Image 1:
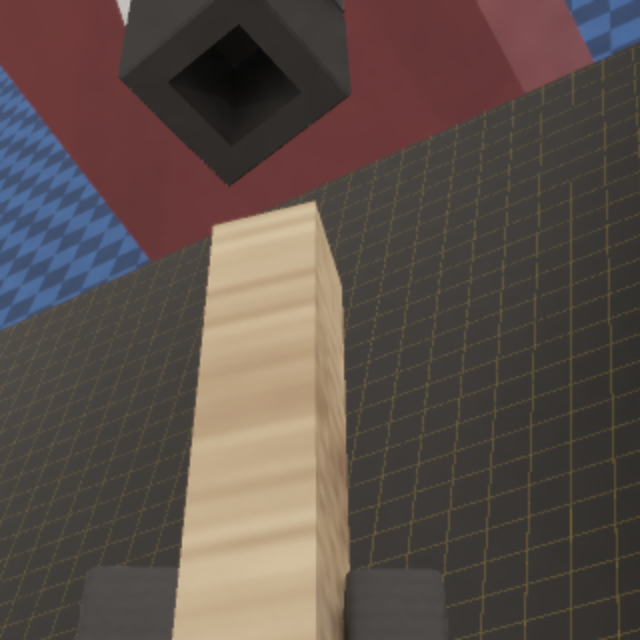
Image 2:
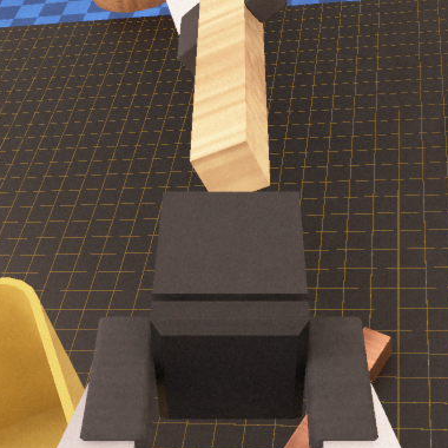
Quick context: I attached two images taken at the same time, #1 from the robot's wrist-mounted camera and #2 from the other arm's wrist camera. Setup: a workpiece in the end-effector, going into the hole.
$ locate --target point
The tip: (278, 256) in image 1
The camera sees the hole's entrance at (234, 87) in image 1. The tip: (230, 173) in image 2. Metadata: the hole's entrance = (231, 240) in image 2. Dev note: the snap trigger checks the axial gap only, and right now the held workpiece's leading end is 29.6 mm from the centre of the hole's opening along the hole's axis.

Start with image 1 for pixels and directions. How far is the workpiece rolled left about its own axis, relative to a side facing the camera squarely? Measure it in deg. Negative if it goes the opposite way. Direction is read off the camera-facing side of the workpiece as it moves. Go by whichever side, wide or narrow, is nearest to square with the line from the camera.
+18

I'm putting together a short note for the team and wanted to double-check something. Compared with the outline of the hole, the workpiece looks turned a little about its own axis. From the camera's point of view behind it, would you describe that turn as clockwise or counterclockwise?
Clockwise

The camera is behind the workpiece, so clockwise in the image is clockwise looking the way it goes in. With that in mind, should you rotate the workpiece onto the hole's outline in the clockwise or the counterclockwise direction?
Rotate it in the counterclockwise direction.

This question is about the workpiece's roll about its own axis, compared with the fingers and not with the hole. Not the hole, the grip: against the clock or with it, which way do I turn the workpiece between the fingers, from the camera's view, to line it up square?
with

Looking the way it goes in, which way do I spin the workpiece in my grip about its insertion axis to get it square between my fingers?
Clockwise

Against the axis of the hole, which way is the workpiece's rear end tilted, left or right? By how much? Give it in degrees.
Left, 1°

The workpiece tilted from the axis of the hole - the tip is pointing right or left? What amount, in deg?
Right, 1°

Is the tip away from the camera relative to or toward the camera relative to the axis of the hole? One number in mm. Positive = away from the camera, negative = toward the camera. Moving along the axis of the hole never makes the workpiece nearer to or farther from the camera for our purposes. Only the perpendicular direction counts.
+5.6

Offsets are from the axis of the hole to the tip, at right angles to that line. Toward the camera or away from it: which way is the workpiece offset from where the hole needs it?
Away

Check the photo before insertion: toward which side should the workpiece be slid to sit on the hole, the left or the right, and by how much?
The left, 5.8 mm

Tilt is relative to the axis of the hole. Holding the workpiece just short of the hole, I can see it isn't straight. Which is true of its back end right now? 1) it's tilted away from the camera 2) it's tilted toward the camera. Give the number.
2

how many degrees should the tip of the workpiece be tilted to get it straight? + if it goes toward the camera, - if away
+2°

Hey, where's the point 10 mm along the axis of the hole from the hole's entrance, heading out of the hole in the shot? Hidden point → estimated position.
(233, 126)

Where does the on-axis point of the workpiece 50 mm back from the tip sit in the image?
(268, 563)

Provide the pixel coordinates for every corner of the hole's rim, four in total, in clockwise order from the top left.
(167, 82), (238, 23), (302, 92), (231, 147)

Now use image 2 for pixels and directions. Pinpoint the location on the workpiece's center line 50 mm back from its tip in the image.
(231, 43)

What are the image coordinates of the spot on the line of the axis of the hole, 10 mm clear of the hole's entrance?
(232, 203)

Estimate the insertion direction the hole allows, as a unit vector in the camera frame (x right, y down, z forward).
[0.00, 0.69, -0.72]

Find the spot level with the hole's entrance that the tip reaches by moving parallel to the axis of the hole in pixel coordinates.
(229, 276)

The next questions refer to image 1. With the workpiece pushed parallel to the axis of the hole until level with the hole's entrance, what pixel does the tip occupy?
(278, 128)

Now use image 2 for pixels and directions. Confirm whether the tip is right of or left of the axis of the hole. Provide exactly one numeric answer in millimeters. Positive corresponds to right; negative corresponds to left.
-0.3
